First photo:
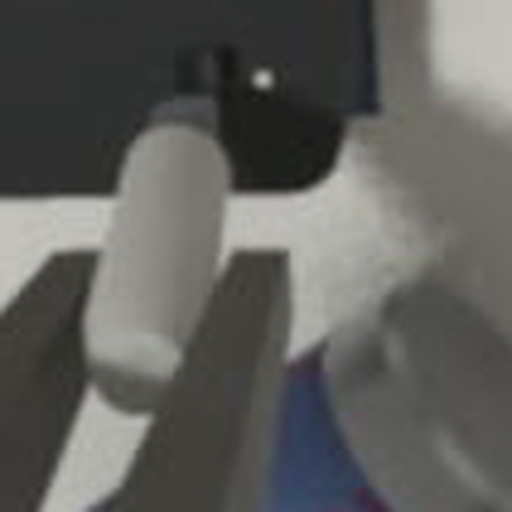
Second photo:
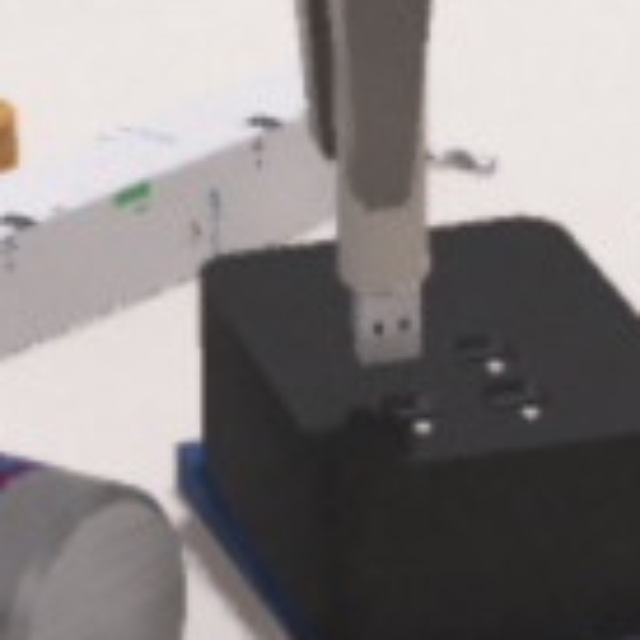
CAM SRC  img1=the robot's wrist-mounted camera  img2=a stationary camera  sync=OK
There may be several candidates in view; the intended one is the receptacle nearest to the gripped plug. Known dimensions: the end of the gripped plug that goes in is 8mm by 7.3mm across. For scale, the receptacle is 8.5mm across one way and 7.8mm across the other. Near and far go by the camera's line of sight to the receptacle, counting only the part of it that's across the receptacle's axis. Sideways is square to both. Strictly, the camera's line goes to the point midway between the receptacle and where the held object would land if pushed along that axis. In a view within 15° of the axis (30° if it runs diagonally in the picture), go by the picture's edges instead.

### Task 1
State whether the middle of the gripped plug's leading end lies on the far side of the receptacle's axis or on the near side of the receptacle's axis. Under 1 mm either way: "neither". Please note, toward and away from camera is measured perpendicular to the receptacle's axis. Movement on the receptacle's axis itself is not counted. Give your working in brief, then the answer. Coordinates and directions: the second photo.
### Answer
The second photo: tip at (384, 348), receptacle at (407, 407)
The first photo: tip at (187, 128), receptacle at (208, 79)
Let g be the gap along the axis, d the offset away from the second photo's camera, and s the offset to the right in the second photo
s ≈ -3.0 mm
In the second photo it looks 8.0 mm out along the axis: 0.89 g + 0.46 d = 8.0
In the first photo it looks 0.4 mm across the axis (right is positive): -0.97 d - 0.23 s = 0.4
Solving: g = 8.8 mm, d = 0.3 mm
Final answer: neither

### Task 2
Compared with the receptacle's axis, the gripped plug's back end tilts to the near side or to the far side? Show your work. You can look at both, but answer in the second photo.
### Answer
If it were straight, the gripped plug would be seen about 63° from end-on
It's seen about 57° from end-on
Its back end leans 63 - 57 = 6° to the near side, so its tip points to the far side
Final answer: Near side

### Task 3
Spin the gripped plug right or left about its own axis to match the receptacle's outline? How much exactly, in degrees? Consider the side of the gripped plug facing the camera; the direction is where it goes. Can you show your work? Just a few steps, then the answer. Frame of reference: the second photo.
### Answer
Across its tip, its midline runs from (355, 352) to (413, 343)
Matched to the receptacle, that would run from (356, 353) to (412, 343)
So it's rolled about 1° left
Final answer: 1° right

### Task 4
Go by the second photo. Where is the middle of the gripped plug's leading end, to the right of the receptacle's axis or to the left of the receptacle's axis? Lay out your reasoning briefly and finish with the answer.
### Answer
Tip at (384, 348), receptacle at (407, 407)
Gap along the axis ≈ 8.9 mm
Pushed straight in, it lands at (384, 406)
Its miss has a component of 22.5 px left
Scale that way ≈ 7.46 px/mm
Offset = 22.5 / 7.46 = 3.0 mm
Final answer: Left

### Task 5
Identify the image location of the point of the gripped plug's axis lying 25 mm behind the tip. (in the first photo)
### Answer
(167, 227)

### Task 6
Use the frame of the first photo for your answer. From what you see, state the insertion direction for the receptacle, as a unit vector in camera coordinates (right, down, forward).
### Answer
[0.01, -0.48, 0.88]

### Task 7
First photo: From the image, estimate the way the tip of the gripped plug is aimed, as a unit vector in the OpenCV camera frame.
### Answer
[-0.10, -0.51, 0.85]

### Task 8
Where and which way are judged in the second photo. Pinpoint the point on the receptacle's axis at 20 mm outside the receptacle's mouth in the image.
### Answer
(406, 275)

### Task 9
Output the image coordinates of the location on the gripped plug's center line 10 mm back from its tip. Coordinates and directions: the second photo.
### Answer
(383, 285)

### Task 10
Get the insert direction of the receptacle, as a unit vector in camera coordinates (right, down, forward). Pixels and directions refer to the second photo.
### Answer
[0.09, 0.92, 0.39]

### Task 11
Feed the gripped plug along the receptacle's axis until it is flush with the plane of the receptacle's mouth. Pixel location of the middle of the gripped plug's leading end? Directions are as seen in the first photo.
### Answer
(201, 101)
